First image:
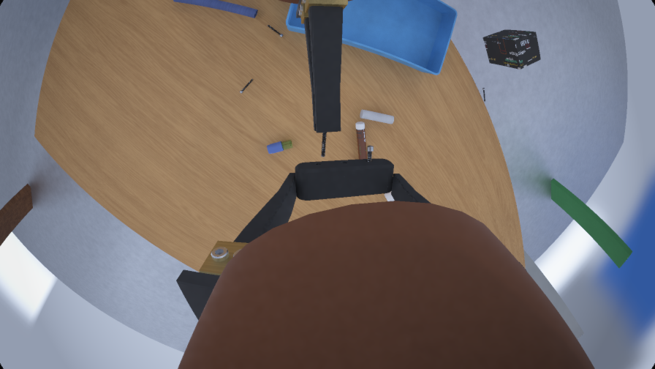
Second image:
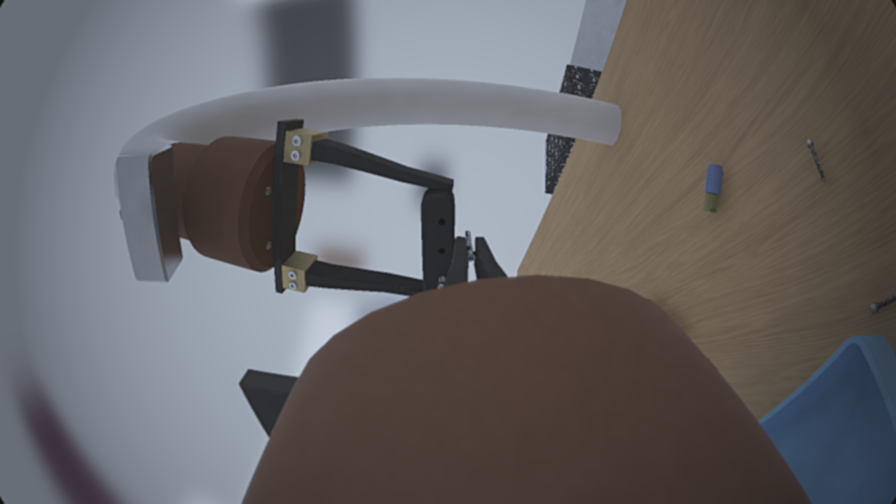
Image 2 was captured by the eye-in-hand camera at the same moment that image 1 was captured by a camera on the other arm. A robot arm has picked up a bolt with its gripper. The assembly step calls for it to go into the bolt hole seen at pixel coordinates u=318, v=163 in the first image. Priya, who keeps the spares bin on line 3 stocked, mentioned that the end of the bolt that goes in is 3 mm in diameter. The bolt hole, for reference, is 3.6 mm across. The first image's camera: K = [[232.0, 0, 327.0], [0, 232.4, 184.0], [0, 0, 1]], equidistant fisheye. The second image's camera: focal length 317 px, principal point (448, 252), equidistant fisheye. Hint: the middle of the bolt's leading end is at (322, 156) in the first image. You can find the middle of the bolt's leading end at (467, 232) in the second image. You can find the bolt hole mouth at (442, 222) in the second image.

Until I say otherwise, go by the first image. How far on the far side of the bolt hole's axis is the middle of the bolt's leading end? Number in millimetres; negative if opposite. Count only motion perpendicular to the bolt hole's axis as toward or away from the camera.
+14.1
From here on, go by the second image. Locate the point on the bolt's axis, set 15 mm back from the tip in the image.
(469, 246)
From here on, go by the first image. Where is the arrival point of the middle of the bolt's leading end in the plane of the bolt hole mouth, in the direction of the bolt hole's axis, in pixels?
(322, 157)
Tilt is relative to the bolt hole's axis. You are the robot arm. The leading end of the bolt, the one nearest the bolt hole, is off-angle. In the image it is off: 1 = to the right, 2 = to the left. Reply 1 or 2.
2
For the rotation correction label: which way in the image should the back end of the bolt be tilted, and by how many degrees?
Left, 4°
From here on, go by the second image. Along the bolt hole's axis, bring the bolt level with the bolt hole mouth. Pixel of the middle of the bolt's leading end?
(467, 231)
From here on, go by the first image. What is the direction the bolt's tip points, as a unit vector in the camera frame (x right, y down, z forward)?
[-0.07, 0.93, 0.36]
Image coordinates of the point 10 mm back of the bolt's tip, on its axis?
(323, 142)
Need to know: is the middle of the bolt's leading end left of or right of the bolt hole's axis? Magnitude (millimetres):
right, 3.0 mm
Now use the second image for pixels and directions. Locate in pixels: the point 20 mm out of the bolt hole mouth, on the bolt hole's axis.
(441, 236)
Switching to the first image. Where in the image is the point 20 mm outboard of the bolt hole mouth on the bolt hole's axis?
(318, 131)
